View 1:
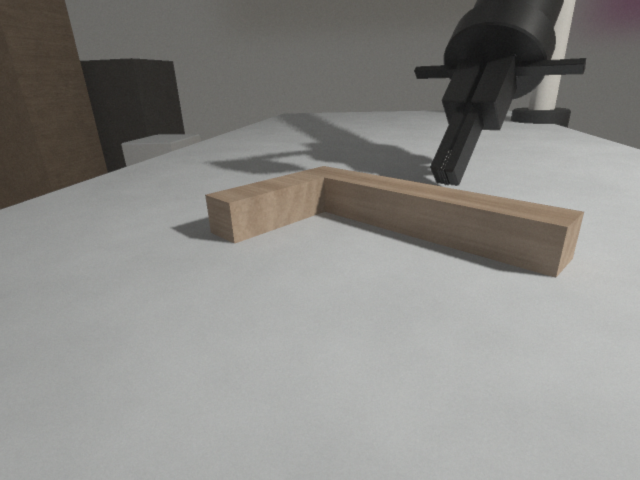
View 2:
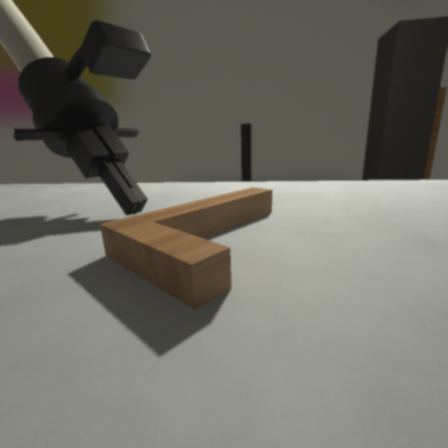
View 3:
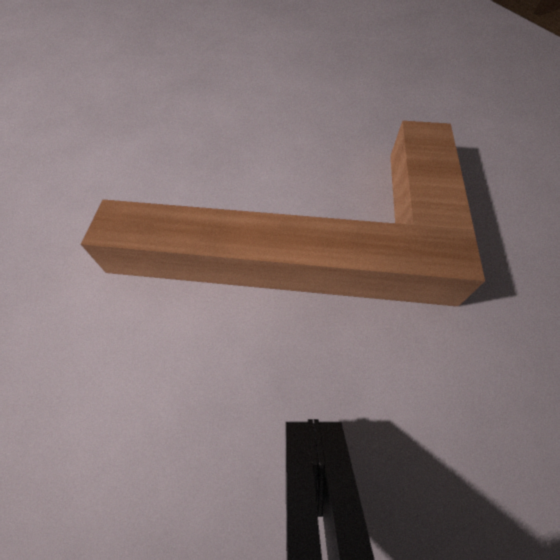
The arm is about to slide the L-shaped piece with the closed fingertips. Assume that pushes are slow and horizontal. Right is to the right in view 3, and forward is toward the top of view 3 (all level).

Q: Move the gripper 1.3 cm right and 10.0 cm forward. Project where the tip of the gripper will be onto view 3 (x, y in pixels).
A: (329, 211)

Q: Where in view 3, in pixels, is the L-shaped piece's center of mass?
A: (327, 231)

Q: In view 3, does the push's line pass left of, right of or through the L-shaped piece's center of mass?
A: Through it

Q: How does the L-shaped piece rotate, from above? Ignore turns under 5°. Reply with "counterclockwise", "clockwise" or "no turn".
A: no turn
